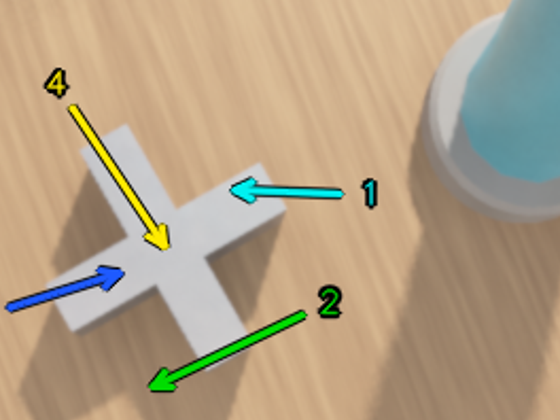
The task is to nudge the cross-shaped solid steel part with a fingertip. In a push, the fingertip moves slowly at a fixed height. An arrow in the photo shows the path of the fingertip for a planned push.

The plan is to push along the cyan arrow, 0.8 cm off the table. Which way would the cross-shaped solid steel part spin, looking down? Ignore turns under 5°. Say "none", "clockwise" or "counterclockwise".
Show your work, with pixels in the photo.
The push goes from [339, 193] to [235, 190].
In the photo, it goes mostly left.
The center of mass is at [167, 252].
The push's line passes above the center of mass.
Pushing left, above the center of mass, turns it counterclockwise.
Answer: counterclockwise
